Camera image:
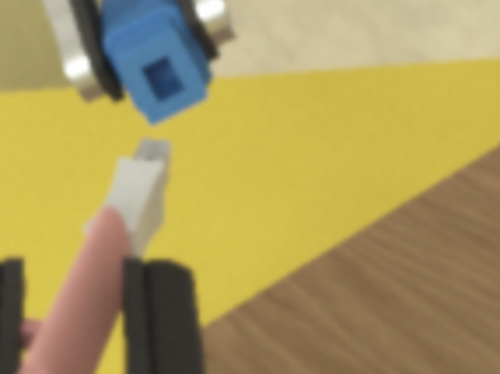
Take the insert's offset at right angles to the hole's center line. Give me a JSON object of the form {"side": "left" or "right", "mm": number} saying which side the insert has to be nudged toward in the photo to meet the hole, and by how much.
{"side": "right", "mm": 2.8}

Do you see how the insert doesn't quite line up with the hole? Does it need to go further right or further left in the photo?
It needs to go further right.

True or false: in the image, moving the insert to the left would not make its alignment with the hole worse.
False

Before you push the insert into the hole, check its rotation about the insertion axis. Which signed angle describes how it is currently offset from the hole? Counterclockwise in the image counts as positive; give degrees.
-28°

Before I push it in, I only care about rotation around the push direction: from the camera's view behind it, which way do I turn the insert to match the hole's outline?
Counterclockwise

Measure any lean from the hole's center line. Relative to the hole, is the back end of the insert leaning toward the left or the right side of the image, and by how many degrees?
Toward the left side, 16 degrees

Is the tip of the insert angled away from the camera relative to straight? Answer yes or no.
no

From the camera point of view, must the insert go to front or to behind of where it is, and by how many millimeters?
To front, 1.4 mm
